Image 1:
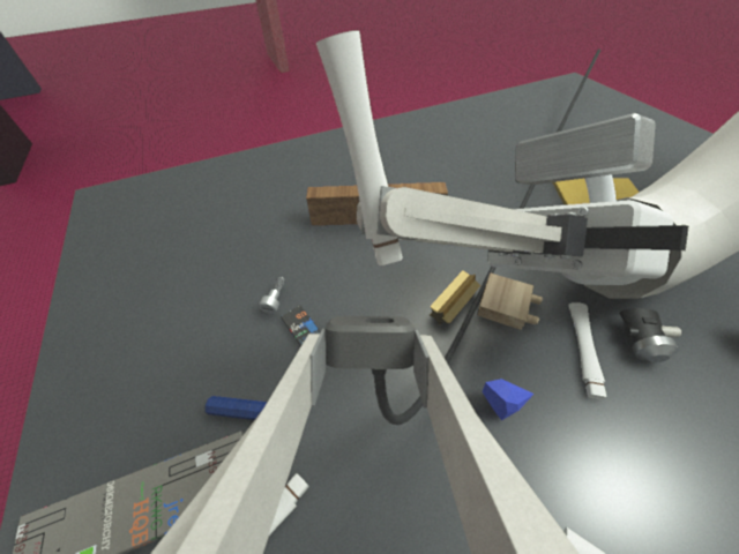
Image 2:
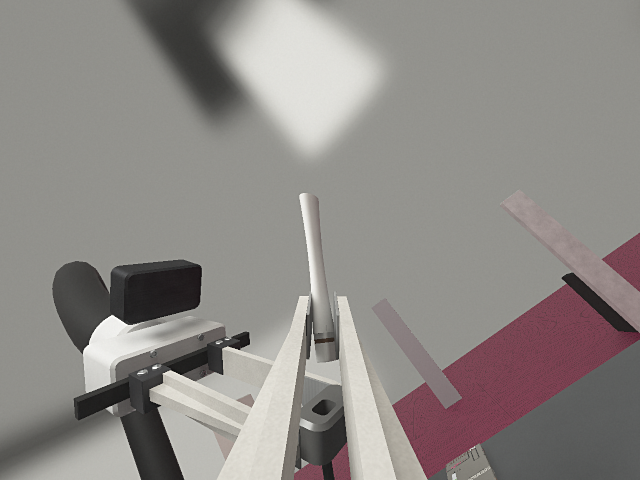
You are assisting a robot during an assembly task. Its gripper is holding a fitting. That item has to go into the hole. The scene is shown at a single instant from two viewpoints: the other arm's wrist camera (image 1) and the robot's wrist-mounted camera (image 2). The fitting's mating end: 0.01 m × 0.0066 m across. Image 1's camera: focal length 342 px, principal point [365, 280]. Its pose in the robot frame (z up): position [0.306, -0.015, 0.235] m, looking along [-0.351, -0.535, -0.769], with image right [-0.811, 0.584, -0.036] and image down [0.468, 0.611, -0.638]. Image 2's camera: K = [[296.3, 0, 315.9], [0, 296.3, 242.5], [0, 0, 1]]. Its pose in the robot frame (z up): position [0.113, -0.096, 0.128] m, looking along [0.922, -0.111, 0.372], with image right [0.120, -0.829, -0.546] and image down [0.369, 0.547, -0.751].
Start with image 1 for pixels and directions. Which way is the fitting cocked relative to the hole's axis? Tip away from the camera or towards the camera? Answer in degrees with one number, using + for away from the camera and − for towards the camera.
17

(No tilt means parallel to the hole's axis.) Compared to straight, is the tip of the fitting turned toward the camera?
No

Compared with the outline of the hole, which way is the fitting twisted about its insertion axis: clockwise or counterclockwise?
It's twisted counterclockwise.

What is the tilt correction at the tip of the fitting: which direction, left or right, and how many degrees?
Left, 13°

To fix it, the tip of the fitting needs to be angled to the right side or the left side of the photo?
It needs to be angled to the left side.

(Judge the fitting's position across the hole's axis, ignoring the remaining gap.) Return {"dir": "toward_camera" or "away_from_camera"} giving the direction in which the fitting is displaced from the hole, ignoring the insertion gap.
{"dir": "away_from_camera"}

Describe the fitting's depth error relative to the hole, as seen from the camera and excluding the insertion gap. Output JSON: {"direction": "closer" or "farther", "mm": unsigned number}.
{"direction": "farther", "mm": 4.9}

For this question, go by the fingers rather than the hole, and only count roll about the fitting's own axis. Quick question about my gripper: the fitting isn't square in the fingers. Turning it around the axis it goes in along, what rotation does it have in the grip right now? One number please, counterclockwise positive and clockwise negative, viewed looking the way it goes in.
-30°

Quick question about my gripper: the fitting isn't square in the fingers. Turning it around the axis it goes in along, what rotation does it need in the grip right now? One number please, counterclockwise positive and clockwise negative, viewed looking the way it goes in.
30°

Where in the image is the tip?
[389, 260]

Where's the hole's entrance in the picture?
[379, 320]

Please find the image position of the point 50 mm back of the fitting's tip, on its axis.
[358, 127]

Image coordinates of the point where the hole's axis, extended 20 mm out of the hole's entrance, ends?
[380, 270]

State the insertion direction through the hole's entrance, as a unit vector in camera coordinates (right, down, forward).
[-0.01, 0.99, 0.14]

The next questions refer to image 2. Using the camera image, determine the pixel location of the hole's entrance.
[324, 407]

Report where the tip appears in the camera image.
[327, 361]

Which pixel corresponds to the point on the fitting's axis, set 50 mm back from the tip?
[314, 247]

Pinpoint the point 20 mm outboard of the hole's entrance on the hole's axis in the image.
[323, 362]

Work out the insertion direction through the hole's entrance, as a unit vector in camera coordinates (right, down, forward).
[0.02, 1.00, 0.05]

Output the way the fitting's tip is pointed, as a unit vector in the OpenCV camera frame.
[0.11, 0.94, -0.31]

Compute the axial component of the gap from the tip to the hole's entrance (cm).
2.34 cm

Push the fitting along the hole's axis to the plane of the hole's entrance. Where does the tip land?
[328, 415]

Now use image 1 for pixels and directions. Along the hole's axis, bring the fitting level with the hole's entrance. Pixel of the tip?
[388, 317]

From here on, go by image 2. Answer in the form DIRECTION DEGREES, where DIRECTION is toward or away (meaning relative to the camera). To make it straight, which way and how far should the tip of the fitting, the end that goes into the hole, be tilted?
away 21
